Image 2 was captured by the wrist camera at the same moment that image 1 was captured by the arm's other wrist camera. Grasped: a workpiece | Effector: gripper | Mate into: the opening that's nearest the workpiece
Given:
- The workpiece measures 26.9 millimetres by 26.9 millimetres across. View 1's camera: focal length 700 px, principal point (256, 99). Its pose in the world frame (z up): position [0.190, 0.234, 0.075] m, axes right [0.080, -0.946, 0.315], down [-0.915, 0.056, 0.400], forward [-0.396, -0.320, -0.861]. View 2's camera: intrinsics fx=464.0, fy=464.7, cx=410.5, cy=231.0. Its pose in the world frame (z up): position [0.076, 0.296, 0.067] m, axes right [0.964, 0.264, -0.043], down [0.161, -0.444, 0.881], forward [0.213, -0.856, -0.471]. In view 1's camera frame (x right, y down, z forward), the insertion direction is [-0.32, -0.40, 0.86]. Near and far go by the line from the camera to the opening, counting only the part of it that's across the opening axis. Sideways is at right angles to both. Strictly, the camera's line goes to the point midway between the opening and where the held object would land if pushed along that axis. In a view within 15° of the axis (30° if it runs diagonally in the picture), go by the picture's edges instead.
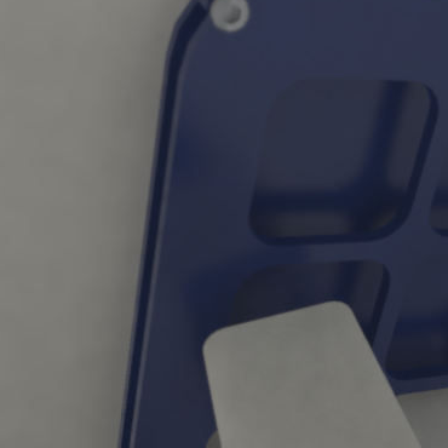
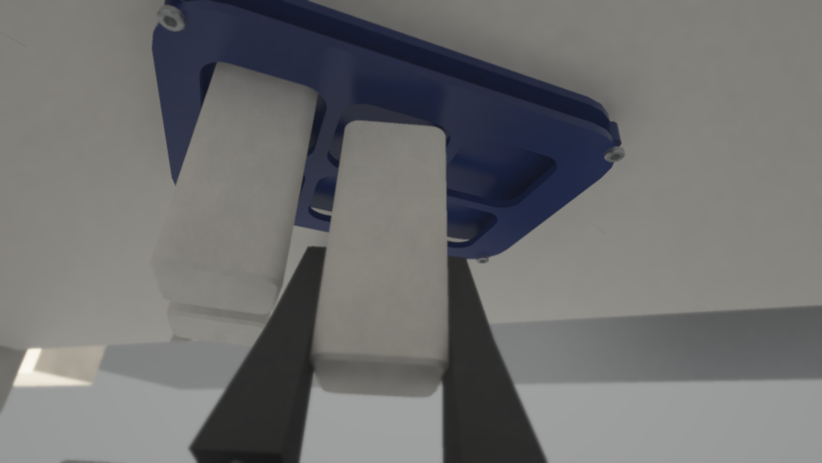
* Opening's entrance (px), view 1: (305, 332)
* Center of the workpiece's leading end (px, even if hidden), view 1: (282, 367)
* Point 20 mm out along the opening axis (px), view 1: (349, 412)
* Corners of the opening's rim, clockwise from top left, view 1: (238, 267), (397, 257), (361, 386), (213, 406)
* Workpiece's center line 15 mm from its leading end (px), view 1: (306, 436)
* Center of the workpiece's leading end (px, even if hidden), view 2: (393, 156)
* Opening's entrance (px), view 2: (386, 148)
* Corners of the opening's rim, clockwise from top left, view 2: (346, 97), (458, 130), (417, 188), (323, 165)
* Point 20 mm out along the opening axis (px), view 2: (381, 204)
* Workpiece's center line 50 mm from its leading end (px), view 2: (382, 322)
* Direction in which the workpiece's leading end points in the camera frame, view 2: [0.03, -0.84, 0.55]
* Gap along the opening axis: 8.3 mm
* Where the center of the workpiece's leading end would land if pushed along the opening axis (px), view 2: (395, 133)
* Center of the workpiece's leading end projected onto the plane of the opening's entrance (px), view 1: (267, 335)
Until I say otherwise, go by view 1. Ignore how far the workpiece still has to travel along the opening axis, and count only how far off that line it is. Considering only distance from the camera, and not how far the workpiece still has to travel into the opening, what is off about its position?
It is too close to the camera
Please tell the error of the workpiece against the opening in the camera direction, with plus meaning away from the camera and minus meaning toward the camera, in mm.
-4.3 mm
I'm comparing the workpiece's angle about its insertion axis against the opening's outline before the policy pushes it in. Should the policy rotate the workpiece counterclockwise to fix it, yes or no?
No.
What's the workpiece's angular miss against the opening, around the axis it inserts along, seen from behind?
16 degrees counterclockwise
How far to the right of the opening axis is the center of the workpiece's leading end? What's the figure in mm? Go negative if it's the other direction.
-6.8
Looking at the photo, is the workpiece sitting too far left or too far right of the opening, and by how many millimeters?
Too far left, 6.8 mm
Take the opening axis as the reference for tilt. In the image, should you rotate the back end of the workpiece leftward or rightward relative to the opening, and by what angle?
Rightward, 5°
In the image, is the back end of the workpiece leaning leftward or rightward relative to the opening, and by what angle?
Leftward, 5°
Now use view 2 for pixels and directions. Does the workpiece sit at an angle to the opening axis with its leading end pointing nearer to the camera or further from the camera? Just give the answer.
Further
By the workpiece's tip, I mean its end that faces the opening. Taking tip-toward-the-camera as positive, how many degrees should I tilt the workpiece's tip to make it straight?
5 degrees
